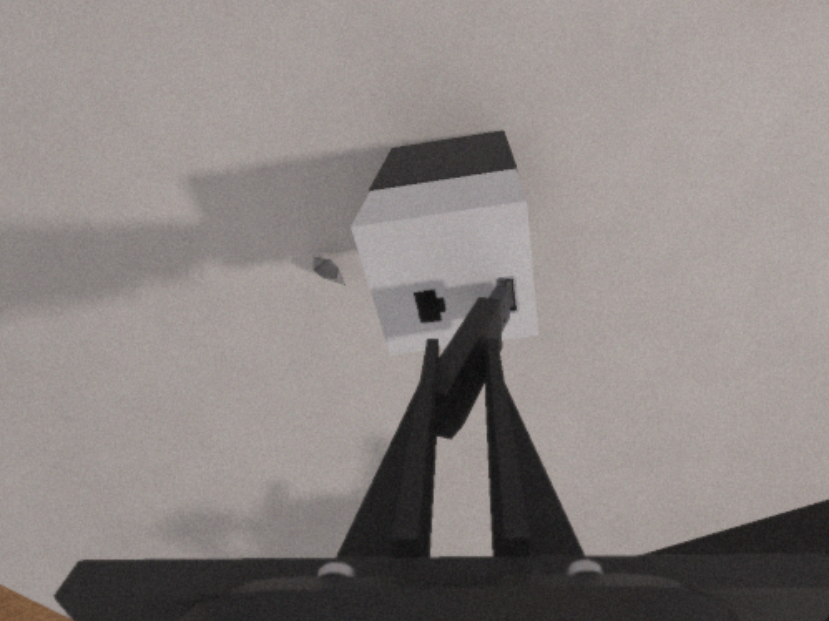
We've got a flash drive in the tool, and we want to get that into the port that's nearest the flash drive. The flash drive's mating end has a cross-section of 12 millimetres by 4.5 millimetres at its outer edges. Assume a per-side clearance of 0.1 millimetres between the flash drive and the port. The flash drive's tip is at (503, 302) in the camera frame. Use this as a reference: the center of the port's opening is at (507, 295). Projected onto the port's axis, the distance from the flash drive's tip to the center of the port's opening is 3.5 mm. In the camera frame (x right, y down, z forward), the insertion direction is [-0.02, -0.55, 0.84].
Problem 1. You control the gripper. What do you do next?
Swing the flash drive's rear end 22° right, pivoting on its leading end. Roll it 5° counterclockwise, as seen from its rear end. Shift the flash drive 1.8 mm right. Then slide it straight in.
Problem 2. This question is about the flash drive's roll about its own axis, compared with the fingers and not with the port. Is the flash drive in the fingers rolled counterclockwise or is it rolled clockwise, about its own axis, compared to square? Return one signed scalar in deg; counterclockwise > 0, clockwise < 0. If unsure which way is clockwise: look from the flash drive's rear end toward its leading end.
5
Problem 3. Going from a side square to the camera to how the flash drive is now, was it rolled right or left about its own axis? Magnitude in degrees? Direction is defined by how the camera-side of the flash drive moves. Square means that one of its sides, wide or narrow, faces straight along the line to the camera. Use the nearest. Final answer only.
left, 26°
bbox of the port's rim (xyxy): [498, 278, 516, 312]
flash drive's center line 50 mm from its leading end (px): (440, 411)
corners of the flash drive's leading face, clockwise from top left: (495, 285), (509, 286), (510, 318), (497, 316)
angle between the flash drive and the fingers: 22°
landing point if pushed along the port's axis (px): (502, 296)
